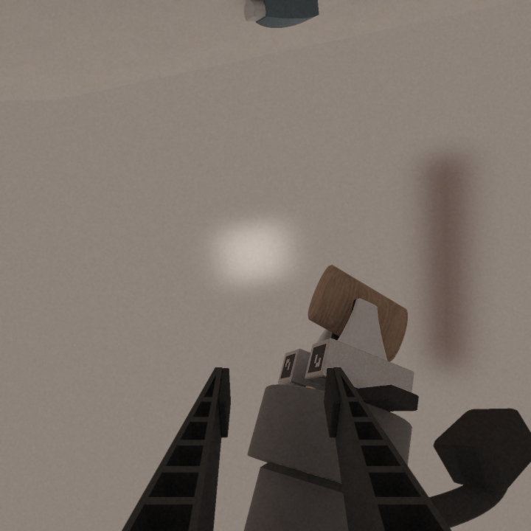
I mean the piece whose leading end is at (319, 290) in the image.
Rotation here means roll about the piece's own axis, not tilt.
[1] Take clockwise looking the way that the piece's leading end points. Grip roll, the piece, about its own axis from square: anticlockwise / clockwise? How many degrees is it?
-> Anticlockwise, 6.7°
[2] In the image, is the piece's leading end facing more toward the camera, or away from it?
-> Toward
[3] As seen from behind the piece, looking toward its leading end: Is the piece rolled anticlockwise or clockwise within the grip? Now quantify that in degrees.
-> Anticlockwise, 6.7°
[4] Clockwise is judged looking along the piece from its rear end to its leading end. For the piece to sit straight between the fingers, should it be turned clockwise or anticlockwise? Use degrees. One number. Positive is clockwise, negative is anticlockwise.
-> 6.7
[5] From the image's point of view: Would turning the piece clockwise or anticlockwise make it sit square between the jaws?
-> Anticlockwise
